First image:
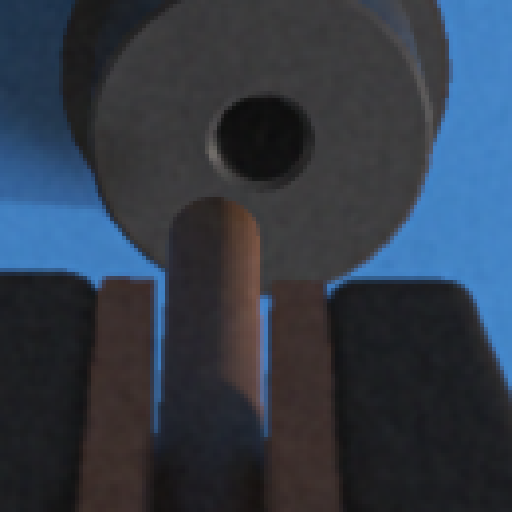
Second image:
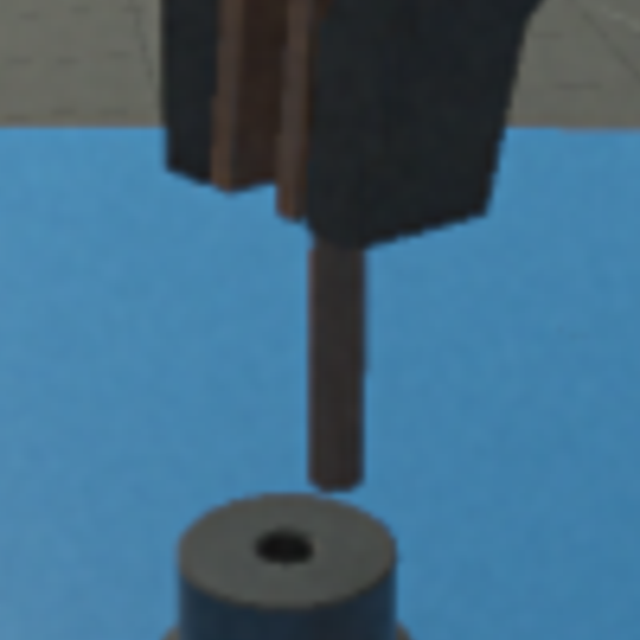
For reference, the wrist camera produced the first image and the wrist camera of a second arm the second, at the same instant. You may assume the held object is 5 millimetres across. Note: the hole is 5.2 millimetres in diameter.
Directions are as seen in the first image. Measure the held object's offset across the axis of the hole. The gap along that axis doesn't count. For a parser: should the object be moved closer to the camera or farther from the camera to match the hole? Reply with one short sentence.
It should be moved closer to the camera.
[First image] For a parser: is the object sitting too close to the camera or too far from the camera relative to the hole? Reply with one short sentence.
It is too far from the camera.
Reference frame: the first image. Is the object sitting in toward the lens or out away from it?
out
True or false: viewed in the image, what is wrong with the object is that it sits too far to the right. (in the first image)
False
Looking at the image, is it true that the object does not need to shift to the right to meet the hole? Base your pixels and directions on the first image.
No
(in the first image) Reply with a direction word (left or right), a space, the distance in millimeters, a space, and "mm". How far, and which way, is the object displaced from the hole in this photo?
left 2.9 mm
